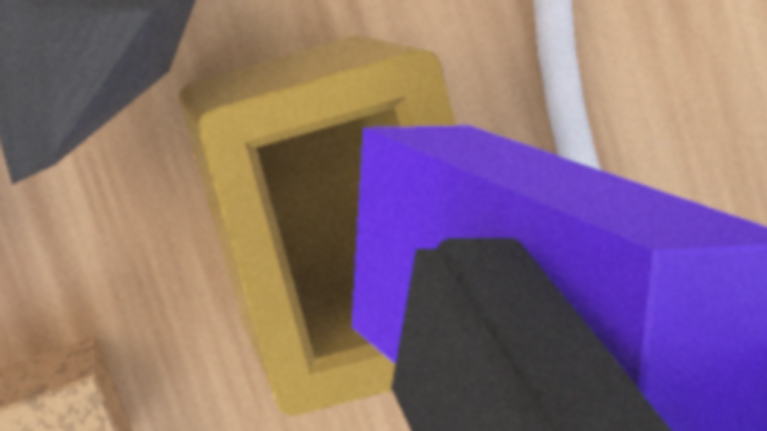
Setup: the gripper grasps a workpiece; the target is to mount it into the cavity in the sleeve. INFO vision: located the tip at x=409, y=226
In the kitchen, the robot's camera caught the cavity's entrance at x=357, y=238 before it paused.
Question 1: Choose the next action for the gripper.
Tilt the workpiece's back end 11° left and 2° up in the image, pivoting on its tip. Turn it 17° counterclockwise, as seen from its back end. Shift the workpiece 5.0 mm left and 4.4 mm down in the image. Then guide it straight in.

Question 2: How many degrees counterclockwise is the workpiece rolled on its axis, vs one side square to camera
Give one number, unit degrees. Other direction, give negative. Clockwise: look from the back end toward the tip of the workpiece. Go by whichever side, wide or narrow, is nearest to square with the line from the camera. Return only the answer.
30

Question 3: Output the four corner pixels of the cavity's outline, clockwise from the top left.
x=257, y=148, x=398, y=109, x=455, y=326, x=317, y=362

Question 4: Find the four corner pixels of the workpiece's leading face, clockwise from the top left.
x=365, y=130, x=465, y=127, x=450, y=317, x=353, y=323

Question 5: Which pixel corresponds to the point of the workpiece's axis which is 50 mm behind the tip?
x=661, y=372

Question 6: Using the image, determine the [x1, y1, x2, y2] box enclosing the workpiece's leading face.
[353, 127, 465, 323]

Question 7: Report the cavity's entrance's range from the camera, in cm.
16.6 cm

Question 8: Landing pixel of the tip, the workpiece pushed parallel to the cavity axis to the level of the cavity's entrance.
x=390, y=211

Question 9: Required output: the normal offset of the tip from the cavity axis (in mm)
6.7 mm

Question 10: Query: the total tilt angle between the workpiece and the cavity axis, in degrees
11°
